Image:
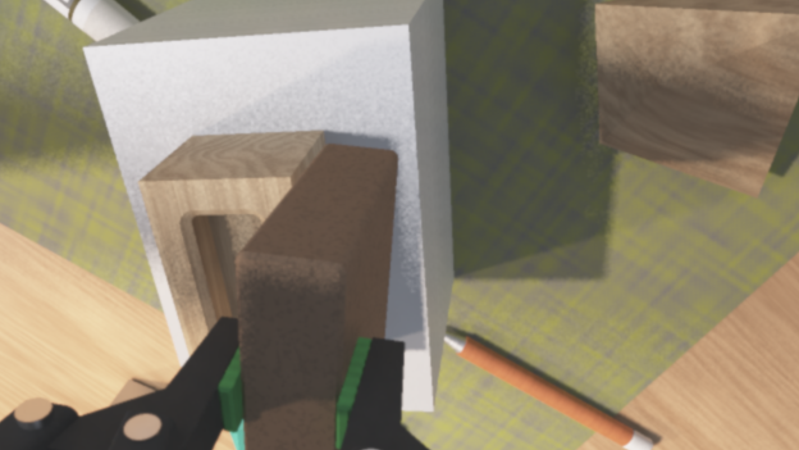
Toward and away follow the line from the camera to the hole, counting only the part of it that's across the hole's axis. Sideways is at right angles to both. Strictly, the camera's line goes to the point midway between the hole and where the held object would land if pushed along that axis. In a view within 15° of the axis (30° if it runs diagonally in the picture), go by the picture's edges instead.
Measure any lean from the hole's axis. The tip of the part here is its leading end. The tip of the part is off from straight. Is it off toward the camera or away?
away

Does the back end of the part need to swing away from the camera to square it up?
Yes

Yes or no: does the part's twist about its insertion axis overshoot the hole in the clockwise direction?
Yes

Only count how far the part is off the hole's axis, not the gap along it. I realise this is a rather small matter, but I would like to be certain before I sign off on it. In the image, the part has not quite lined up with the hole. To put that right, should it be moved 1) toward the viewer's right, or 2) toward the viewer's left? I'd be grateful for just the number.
2

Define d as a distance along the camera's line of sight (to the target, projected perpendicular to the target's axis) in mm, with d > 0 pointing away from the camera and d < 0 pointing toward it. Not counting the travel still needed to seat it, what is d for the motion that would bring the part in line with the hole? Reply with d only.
29

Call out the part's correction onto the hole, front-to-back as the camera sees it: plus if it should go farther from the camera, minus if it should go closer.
+29 mm
